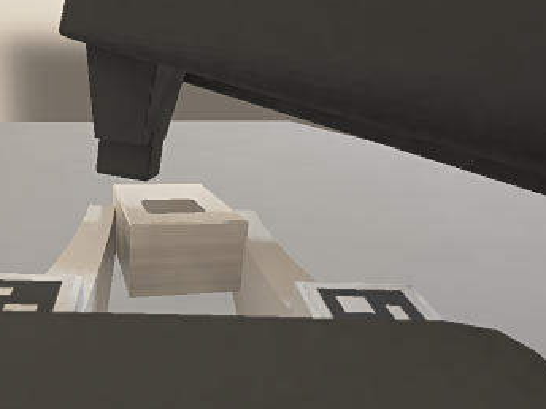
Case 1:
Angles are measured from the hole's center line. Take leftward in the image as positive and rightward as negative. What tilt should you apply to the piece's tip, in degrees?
-6°
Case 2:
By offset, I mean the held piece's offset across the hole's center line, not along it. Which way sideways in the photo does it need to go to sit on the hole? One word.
right
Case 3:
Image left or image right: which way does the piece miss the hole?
Image left
